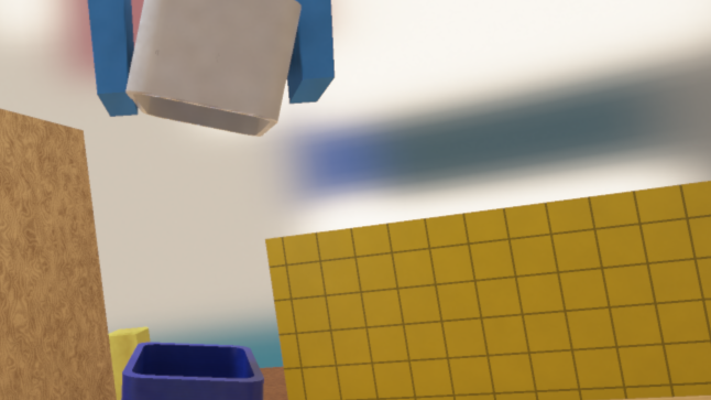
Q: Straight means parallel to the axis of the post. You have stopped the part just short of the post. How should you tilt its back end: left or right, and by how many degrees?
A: Left, 9.6°

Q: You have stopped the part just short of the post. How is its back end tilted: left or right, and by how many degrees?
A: Right, 9.6°

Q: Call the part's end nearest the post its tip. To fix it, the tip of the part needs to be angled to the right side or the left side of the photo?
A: It needs to be angled to the right side.

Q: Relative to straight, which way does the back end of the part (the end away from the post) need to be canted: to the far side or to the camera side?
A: Far side

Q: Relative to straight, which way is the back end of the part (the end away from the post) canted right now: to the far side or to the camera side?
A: Camera side
